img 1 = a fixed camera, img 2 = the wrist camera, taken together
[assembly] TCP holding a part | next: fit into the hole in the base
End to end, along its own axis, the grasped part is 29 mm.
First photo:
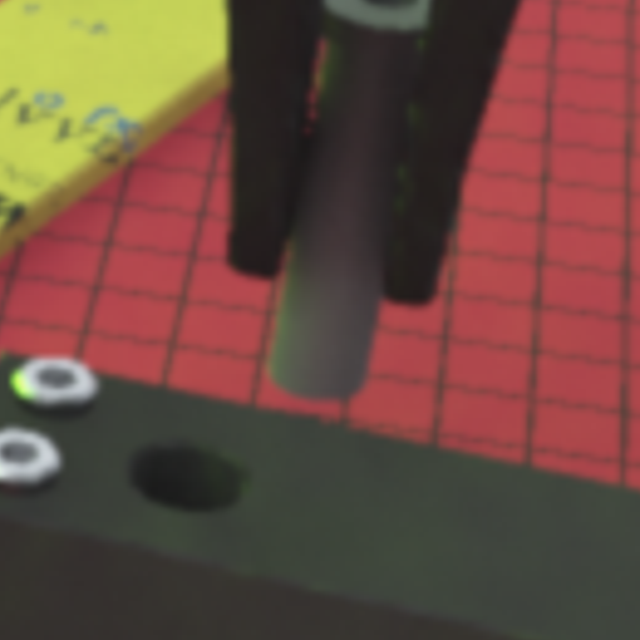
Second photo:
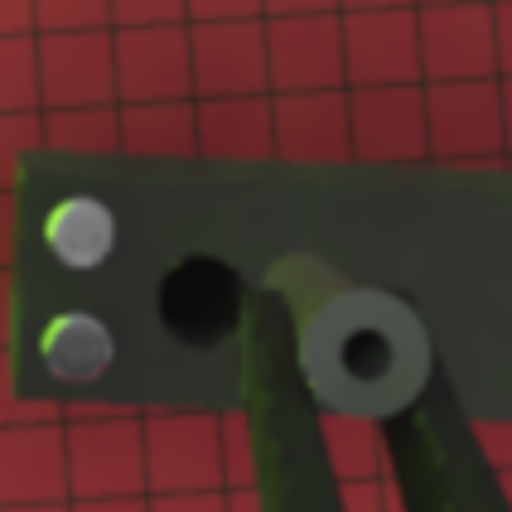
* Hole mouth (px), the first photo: (188, 474)
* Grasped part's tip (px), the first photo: (316, 374)
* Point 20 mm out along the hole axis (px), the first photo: (226, 231)
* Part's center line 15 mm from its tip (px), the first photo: (352, 185)
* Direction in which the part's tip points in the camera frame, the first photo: [-0.02, 0.76, 0.64]
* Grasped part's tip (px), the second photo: (301, 292)
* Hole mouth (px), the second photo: (203, 301)
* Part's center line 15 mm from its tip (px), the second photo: (332, 322)
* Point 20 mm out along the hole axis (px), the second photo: (232, 341)
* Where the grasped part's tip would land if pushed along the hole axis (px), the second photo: (285, 277)
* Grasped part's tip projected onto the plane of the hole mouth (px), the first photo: (297, 478)
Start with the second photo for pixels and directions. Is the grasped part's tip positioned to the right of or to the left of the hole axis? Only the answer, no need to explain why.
Right
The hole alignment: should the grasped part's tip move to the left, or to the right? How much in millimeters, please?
7 mm left
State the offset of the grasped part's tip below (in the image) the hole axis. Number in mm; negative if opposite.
-2
